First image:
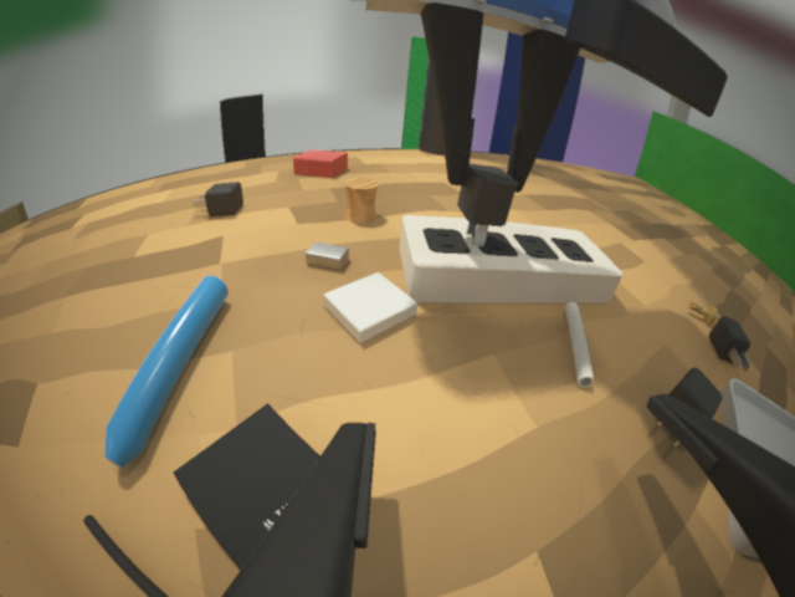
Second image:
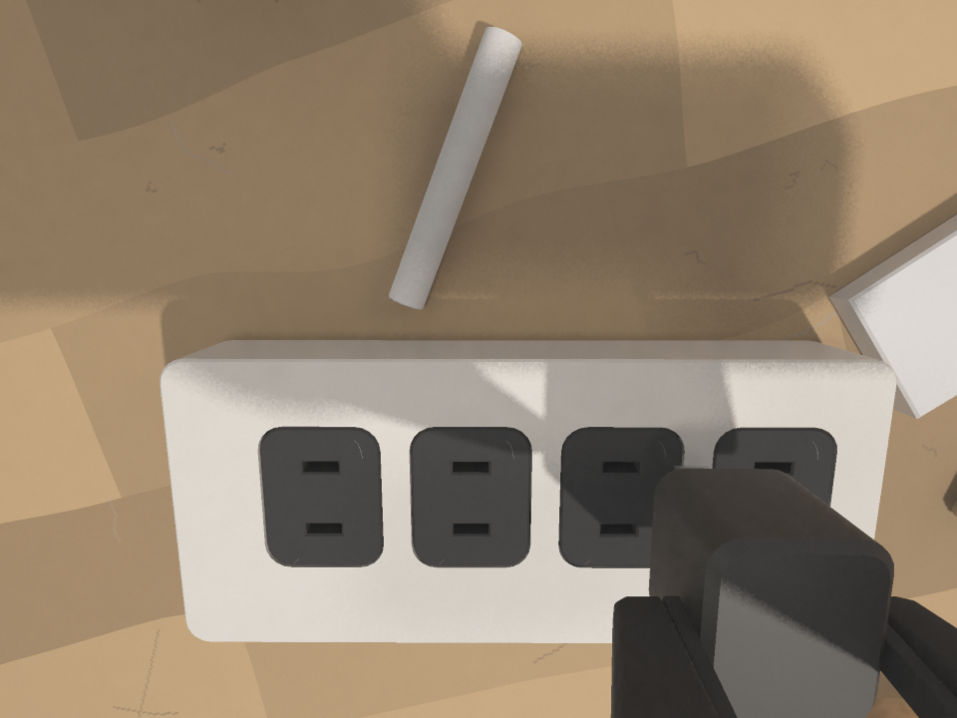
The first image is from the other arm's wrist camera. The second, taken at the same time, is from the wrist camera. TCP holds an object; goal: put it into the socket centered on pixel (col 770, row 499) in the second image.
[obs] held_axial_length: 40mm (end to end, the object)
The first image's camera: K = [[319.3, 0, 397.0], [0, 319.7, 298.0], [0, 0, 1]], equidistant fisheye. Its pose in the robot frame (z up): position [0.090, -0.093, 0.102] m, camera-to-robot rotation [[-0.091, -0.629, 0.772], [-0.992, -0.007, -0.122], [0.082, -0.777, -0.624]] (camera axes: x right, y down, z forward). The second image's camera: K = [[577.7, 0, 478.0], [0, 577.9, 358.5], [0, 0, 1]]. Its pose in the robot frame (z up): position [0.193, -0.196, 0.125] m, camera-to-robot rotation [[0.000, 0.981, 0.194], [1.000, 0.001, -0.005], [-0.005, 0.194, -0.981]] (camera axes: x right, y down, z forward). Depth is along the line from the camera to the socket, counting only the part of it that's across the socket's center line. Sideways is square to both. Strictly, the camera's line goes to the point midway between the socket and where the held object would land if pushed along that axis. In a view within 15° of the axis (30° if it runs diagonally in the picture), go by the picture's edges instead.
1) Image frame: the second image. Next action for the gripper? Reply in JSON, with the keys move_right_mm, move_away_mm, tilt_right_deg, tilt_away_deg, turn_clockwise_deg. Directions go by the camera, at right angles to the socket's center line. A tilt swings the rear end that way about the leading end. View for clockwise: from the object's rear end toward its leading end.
{"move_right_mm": 11.3, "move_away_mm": 11.6, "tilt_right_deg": 0, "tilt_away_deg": 1, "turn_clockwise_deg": 0}
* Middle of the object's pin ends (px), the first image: [474, 240]
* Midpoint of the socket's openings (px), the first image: [446, 240]
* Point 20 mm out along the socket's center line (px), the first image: [452, 206]
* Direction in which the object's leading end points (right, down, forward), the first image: [-0.10, 0.77, 0.63]
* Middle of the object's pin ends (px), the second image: [687, 500]
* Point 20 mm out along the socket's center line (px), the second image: [832, 554]
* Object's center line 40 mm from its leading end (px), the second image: [796, 640]
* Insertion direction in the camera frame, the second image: [0.01, -0.19, 0.98]
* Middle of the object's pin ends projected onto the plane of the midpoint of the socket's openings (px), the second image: [685, 498]
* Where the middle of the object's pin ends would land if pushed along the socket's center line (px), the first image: [473, 241]
